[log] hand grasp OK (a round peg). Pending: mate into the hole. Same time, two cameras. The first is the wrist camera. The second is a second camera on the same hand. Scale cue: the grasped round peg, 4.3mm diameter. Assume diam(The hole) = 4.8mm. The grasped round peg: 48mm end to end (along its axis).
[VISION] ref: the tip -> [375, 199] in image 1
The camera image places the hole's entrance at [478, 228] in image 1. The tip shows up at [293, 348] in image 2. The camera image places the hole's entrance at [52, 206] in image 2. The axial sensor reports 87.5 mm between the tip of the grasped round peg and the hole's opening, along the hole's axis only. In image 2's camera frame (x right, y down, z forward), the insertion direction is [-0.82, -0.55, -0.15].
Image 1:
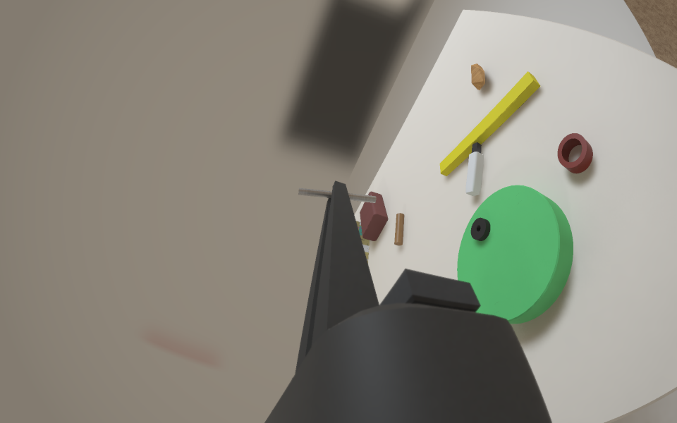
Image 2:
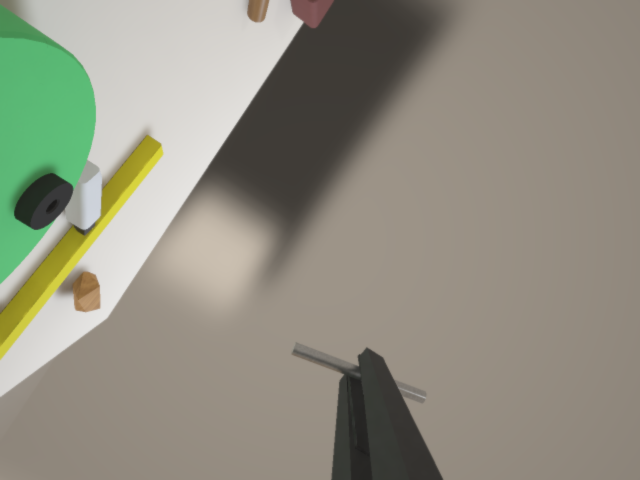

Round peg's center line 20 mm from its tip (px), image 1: [344, 196]
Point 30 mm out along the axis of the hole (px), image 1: [448, 218]
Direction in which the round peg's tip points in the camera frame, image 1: [0.99, 0.10, 0.10]
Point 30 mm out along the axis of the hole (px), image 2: [139, 259]
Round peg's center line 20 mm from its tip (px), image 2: [348, 368]
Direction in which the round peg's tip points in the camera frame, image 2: [-0.92, -0.37, -0.10]
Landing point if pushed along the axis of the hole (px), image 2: [52, 200]
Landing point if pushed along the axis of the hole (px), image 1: [477, 233]
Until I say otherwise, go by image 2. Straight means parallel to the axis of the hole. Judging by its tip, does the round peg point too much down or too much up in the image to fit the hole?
down
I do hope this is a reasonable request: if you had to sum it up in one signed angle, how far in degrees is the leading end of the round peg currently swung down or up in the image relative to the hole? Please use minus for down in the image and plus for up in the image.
-11°
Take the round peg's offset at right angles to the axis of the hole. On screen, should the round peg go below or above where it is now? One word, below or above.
below
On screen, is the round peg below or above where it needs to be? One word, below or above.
above
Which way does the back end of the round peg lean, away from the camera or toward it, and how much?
Toward the camera, 6 degrees.
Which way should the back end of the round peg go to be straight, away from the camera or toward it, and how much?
Away from the camera, 6 degrees.
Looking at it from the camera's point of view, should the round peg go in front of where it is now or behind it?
behind
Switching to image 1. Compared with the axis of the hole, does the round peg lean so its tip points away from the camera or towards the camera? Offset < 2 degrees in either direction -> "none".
Towards
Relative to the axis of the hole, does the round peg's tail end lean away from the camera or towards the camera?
Away
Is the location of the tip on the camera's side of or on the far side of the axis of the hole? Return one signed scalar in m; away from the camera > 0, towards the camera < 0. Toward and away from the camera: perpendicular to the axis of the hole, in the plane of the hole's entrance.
-0.0006
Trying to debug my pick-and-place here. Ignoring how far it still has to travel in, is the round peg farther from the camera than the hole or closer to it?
Closer
